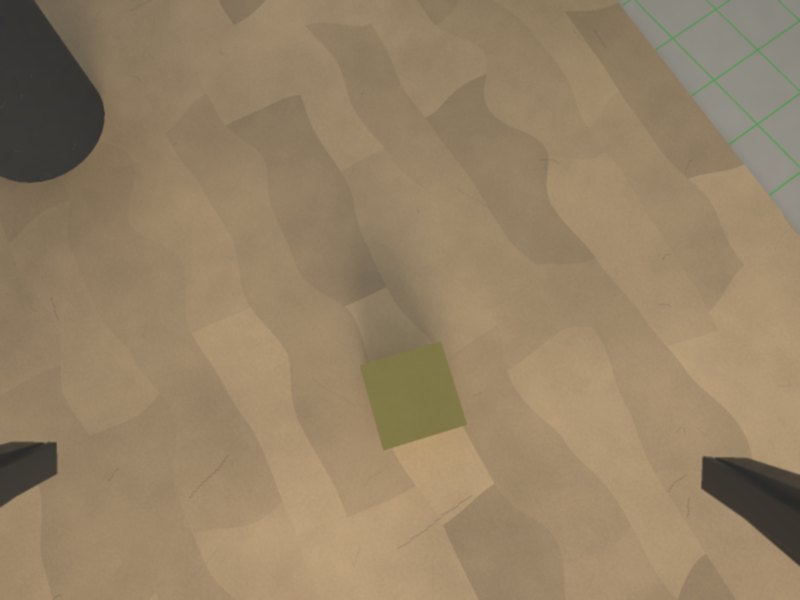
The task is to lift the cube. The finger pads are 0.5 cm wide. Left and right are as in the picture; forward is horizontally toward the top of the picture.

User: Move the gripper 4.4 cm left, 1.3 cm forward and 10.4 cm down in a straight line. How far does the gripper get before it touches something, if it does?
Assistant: About 9.1 cm
